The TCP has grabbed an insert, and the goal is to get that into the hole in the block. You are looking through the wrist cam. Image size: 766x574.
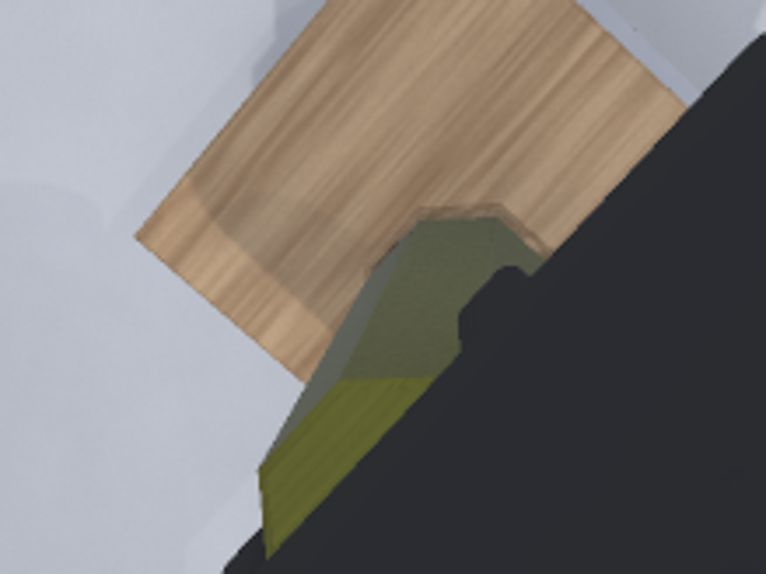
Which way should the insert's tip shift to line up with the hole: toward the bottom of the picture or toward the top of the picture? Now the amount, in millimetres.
0.3 mm down

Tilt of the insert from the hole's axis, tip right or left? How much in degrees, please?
0°
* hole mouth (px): (464, 304)
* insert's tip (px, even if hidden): (463, 309)
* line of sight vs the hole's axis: 13°
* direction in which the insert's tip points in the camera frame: [0.08, -0.29, 0.95]

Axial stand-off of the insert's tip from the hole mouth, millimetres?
Hard to tell when looking along the axis: roughly 0 to 15 mm. A look from the side would help.
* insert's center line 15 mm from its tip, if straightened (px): (456, 336)
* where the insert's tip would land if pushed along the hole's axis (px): (464, 302)
